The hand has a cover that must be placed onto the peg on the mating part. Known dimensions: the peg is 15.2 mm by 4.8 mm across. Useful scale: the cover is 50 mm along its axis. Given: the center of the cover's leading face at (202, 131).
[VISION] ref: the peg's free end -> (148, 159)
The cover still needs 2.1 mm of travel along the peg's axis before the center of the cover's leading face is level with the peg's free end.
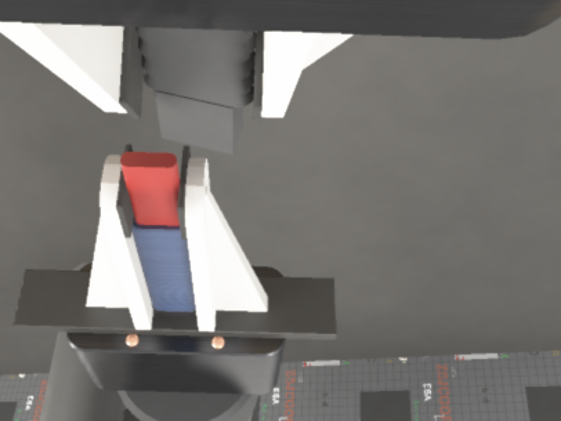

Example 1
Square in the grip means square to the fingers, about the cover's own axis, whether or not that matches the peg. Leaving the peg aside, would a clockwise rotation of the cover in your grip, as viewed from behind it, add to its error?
Yes
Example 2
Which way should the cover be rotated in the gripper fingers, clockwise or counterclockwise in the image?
Counterclockwise
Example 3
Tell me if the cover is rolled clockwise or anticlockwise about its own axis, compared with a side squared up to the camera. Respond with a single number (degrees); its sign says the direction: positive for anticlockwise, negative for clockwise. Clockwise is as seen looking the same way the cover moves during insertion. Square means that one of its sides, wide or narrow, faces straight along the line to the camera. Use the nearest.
-20
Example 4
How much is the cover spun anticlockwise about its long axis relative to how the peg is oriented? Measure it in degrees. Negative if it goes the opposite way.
-13
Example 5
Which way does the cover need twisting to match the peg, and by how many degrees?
Counterclockwise, 13°
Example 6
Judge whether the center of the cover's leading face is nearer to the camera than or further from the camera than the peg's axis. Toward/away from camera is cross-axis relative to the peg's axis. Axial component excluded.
further
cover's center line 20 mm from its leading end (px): (199, 87)
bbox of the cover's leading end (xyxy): [160, 109, 243, 155]
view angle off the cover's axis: 34°
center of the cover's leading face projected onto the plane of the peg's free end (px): (202, 136)
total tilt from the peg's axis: 0°
